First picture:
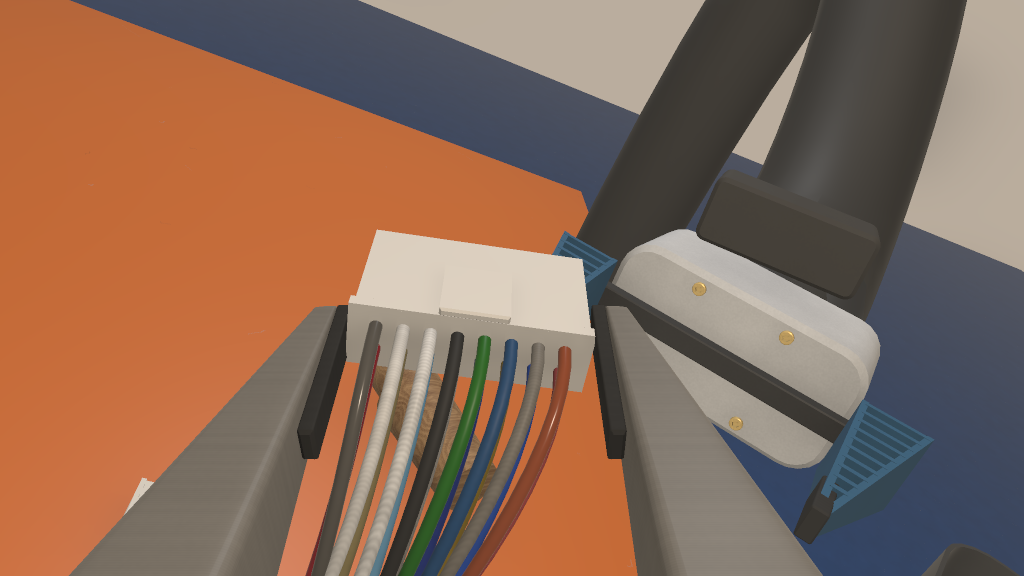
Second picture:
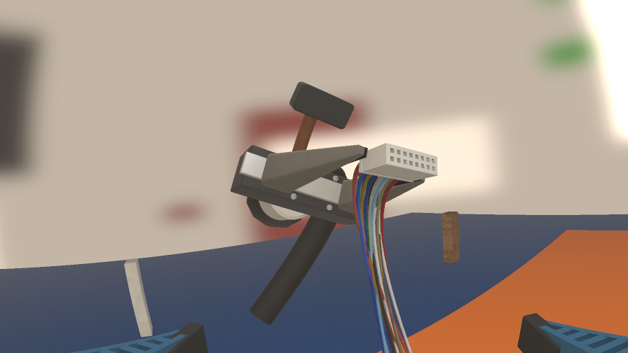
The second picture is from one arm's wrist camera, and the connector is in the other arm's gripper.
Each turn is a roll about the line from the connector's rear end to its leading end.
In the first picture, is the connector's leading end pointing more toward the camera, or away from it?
Away

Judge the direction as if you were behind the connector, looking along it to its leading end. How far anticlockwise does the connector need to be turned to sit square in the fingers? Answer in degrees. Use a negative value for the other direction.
+9

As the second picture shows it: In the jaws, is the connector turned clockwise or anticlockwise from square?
Anticlockwise

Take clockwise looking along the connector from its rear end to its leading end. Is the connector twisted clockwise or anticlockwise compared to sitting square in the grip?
Clockwise
